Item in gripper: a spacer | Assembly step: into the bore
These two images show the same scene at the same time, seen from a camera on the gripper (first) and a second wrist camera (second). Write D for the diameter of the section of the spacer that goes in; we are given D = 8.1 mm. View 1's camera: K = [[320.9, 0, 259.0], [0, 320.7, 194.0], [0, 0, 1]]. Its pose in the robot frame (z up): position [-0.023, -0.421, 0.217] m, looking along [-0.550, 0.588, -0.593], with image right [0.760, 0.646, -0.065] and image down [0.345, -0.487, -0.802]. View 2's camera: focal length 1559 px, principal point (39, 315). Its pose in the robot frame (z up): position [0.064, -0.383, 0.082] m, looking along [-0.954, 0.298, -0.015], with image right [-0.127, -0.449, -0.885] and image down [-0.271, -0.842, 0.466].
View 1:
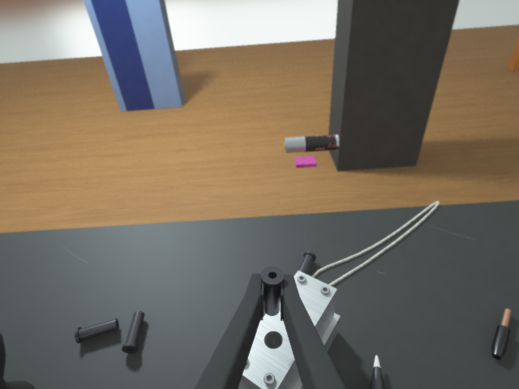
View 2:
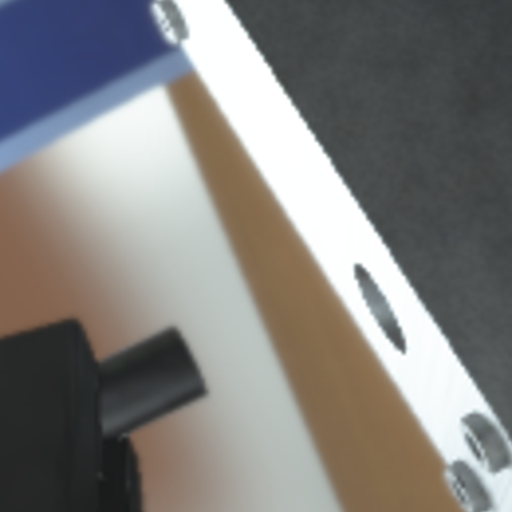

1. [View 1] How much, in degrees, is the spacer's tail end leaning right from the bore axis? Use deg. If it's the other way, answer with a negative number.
+3
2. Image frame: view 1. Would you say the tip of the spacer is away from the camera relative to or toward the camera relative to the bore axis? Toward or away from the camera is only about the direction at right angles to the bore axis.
Away
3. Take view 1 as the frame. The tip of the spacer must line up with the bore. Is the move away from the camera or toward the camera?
Toward
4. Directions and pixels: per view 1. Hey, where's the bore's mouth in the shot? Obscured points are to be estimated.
(273, 339)
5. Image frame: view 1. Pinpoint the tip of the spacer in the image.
(272, 309)
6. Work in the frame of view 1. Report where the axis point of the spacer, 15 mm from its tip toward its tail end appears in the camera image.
(272, 291)
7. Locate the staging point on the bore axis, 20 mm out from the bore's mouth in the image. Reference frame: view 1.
(271, 318)
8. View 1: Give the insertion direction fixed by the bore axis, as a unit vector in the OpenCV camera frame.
[0.07, 0.80, 0.59]
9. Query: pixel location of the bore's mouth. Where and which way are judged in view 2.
(379, 307)
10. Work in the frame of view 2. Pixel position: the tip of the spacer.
(190, 360)
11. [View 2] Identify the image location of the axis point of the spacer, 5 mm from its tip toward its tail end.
(146, 381)
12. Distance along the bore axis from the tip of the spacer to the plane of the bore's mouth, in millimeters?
18.3 mm
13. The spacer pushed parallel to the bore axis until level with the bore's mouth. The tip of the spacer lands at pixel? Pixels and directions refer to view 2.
(349, 276)
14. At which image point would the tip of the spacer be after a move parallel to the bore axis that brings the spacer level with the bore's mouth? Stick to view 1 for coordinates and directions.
(273, 328)
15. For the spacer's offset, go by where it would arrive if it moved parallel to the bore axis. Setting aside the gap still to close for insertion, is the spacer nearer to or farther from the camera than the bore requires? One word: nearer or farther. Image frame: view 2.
farther
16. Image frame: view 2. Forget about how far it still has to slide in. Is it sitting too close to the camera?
No
